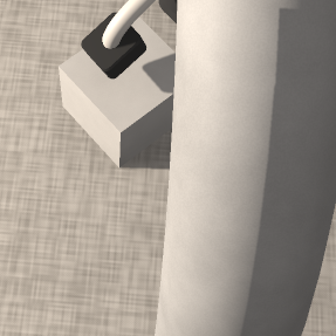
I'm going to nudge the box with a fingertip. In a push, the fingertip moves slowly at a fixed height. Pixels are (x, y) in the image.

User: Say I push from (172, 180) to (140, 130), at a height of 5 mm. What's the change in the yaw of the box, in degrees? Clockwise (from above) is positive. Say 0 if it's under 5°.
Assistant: 0
